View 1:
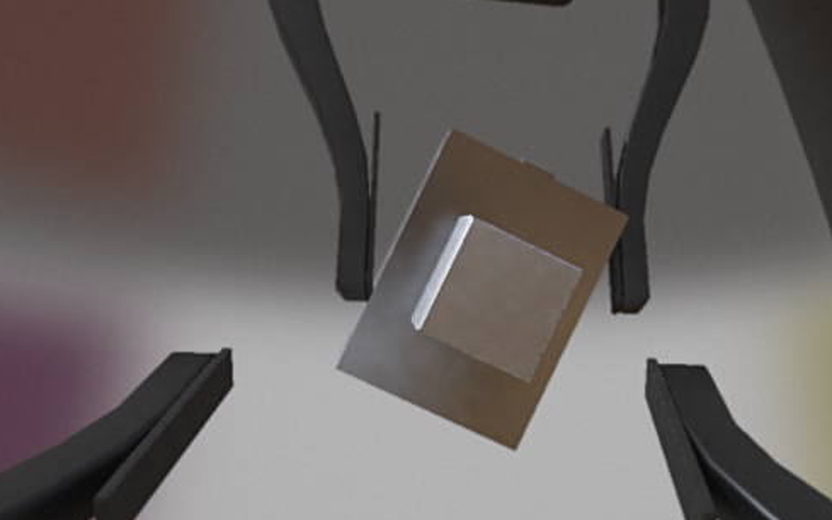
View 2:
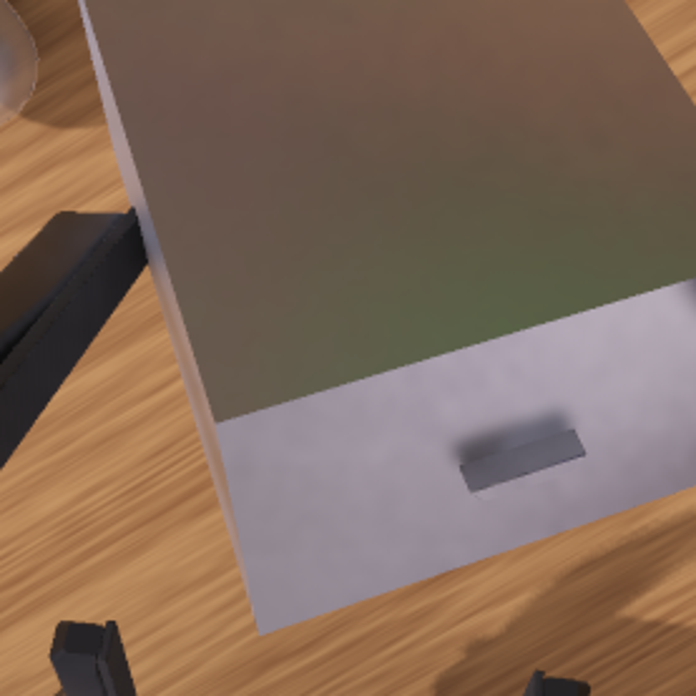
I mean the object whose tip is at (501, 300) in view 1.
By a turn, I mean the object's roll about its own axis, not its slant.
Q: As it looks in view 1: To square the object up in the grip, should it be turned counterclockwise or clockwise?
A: Counterclockwise
